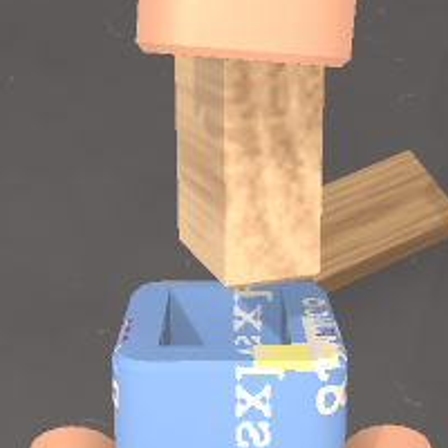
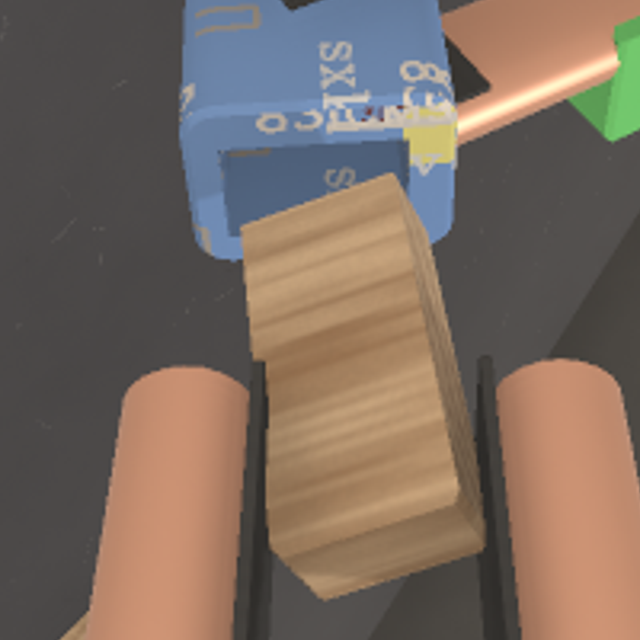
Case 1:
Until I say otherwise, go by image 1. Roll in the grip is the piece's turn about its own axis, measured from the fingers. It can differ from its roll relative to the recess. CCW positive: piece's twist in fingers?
+20°
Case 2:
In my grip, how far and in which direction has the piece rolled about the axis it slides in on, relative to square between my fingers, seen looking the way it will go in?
20° counterclockwise
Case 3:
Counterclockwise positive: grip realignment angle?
-20°
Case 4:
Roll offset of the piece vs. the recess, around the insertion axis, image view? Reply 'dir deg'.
ccw 20
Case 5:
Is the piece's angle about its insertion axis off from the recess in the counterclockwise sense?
Yes.
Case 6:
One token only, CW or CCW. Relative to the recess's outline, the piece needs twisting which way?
CW
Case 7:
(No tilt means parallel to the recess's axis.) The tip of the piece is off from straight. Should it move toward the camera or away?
toward
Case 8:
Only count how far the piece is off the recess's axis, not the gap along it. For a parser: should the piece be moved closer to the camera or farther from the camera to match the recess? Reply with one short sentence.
It should be moved farther from the camera.
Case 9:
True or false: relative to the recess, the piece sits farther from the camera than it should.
False
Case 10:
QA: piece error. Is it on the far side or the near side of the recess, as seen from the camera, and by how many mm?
Near side, 1.9 mm
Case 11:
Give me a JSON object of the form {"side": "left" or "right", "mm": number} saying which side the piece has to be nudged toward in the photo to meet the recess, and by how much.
{"side": "left", "mm": 2.7}
